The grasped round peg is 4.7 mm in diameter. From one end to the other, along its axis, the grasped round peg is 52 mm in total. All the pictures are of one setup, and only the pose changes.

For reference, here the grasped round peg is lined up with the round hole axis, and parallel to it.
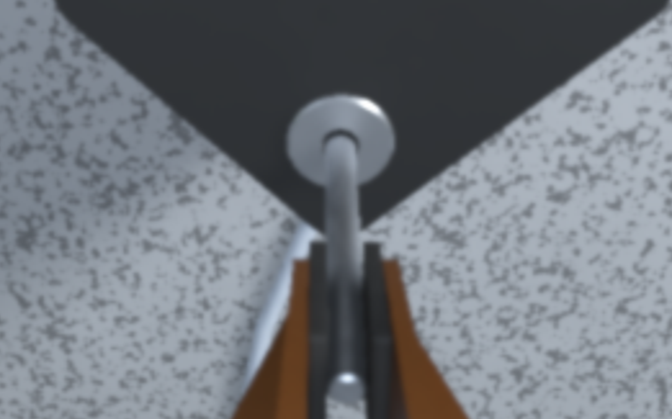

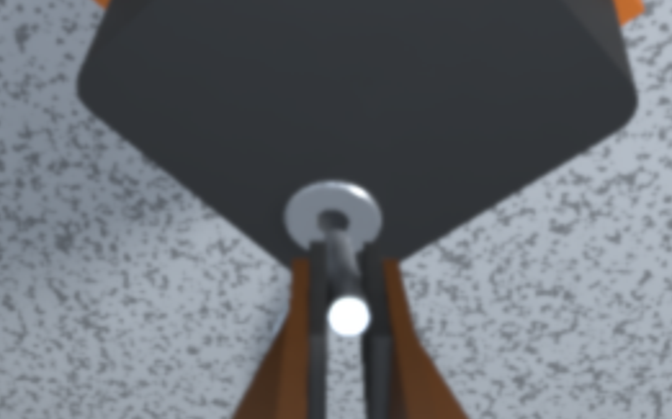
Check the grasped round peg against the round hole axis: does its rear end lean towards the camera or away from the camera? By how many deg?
towards, 33 degrees
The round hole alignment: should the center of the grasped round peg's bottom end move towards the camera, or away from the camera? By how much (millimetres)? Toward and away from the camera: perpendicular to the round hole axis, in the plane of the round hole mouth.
away, 4.2 mm
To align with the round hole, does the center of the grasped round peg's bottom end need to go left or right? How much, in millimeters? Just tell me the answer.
left, 0.9 mm
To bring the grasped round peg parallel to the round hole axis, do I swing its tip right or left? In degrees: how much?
right, 2 degrees
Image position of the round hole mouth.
(332, 222)
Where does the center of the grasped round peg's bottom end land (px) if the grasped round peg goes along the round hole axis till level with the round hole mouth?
(339, 204)
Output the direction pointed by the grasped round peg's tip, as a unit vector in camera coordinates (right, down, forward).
[0.01, -0.21, 0.98]

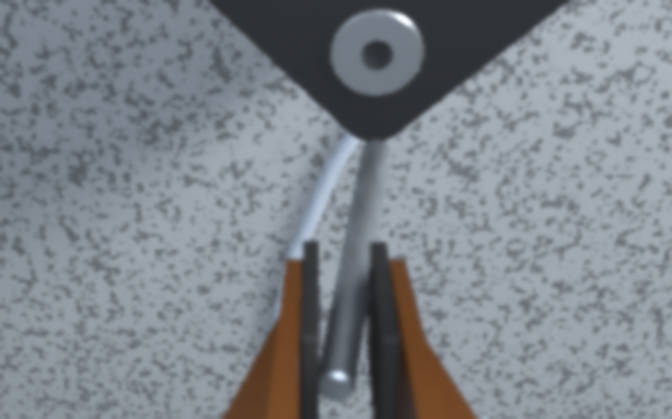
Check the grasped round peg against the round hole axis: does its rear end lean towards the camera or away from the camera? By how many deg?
towards, 1 degree
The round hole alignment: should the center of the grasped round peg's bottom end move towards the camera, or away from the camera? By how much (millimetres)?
away, 0.5 mm
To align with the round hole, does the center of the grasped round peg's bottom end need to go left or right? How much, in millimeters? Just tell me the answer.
right, 1.3 mm
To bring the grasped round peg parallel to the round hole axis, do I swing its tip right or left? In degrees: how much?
left, 8 degrees
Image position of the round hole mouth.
(376, 55)
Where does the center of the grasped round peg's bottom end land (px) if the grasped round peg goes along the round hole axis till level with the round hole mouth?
(369, 53)
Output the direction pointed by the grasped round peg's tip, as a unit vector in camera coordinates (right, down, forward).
[0.15, -0.64, 0.76]

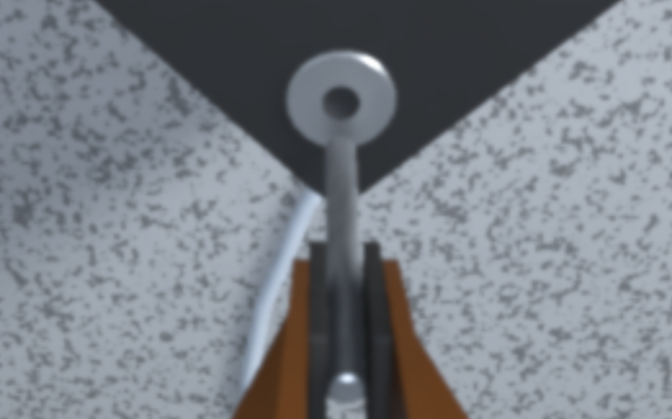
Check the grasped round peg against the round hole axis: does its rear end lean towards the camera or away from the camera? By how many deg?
0 degrees
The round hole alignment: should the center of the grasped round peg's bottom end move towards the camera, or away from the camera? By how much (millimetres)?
towards, 6.5 mm
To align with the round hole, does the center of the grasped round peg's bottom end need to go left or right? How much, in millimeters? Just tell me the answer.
right, 0.3 mm
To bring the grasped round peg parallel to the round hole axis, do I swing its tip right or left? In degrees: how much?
0 degrees
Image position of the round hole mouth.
(340, 103)
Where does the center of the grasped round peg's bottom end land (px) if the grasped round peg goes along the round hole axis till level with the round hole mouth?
(340, 139)
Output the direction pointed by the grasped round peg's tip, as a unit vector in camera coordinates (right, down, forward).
[0.02, -0.66, 0.76]

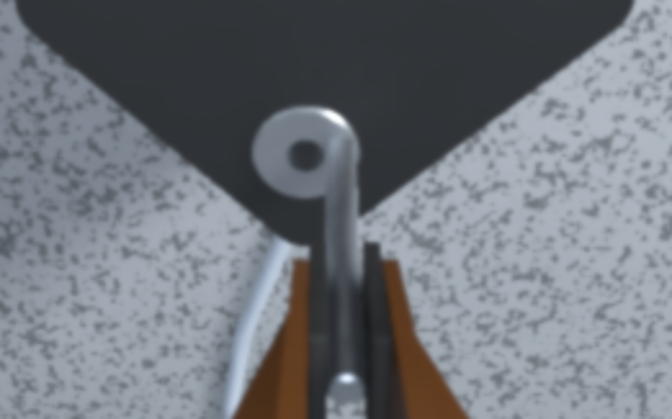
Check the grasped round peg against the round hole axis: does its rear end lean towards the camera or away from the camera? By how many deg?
0 degrees
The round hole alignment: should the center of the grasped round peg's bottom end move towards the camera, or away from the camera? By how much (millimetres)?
away, 1.4 mm
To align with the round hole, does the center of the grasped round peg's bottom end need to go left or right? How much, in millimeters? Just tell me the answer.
left, 5.4 mm
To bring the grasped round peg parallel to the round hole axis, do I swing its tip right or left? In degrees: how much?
0 degrees
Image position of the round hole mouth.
(305, 155)
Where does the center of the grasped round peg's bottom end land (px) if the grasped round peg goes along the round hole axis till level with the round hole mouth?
(340, 147)
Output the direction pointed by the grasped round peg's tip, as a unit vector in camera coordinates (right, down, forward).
[0.02, -0.66, 0.76]

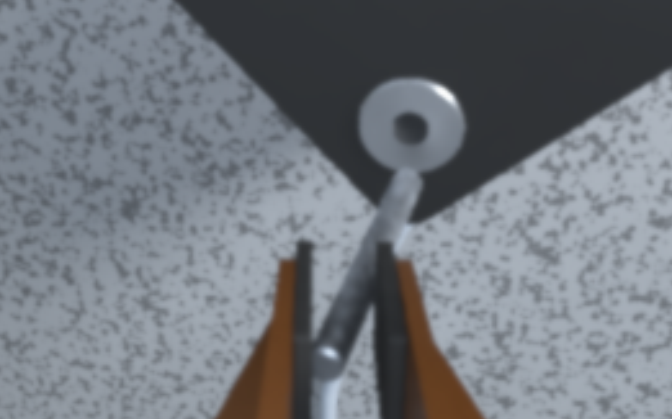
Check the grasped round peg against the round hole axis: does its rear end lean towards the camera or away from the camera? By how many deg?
towards, 7 degrees
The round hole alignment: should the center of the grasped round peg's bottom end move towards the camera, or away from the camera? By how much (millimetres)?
towards, 6.7 mm
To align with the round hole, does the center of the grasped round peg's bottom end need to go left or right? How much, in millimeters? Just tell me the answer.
left, 1.4 mm
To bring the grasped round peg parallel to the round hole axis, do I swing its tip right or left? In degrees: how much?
left, 5 degrees
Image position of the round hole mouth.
(410, 129)
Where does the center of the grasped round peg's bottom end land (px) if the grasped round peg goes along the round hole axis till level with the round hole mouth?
(411, 166)
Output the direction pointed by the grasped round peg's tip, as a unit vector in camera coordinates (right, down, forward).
[0.27, -0.50, 0.82]

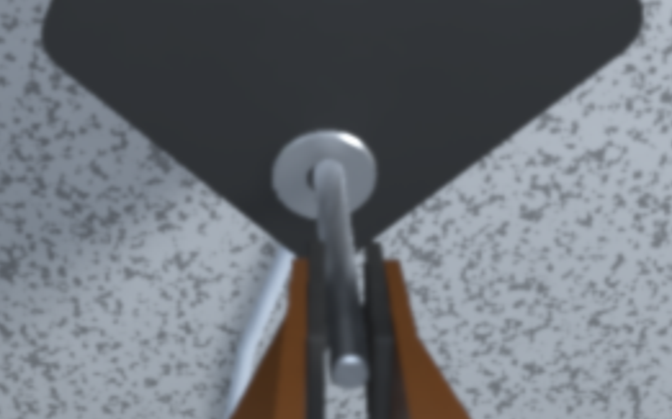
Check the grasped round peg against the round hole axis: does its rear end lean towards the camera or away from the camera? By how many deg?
towards, 7 degrees
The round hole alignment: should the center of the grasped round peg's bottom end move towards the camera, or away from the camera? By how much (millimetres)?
away, 2.1 mm
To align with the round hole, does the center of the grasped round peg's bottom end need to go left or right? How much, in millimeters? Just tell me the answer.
left, 0.7 mm
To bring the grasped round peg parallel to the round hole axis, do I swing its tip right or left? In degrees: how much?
0 degrees
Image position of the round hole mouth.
(324, 178)
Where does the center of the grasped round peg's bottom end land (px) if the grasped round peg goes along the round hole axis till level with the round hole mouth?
(328, 167)
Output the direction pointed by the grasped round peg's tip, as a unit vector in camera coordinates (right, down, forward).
[-0.03, -0.55, 0.83]
